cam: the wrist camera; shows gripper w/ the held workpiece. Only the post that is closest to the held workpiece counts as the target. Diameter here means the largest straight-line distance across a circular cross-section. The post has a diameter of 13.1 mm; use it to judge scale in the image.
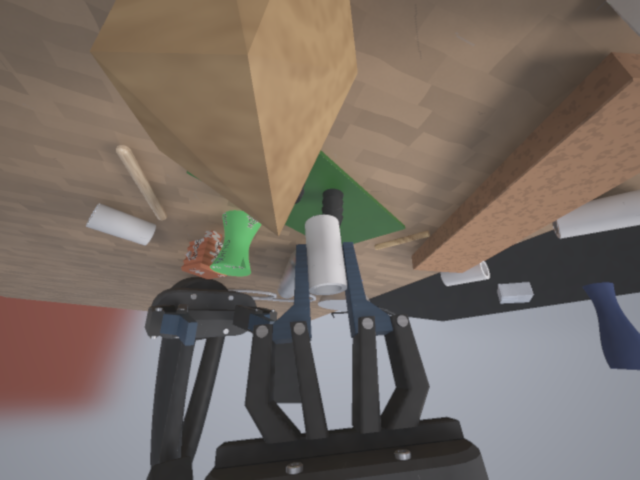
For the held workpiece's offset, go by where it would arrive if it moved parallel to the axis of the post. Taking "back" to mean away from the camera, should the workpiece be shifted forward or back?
back

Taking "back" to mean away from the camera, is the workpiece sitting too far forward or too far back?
too far forward

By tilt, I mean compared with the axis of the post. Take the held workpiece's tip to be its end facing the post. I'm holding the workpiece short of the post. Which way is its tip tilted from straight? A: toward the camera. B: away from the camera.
B

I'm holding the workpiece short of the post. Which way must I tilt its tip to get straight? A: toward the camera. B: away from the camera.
A

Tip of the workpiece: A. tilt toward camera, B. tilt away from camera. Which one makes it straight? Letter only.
A

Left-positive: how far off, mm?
5.7 mm

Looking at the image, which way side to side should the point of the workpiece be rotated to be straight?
Right

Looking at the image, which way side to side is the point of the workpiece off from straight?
Left

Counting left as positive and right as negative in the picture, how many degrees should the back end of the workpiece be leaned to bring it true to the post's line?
7.8°
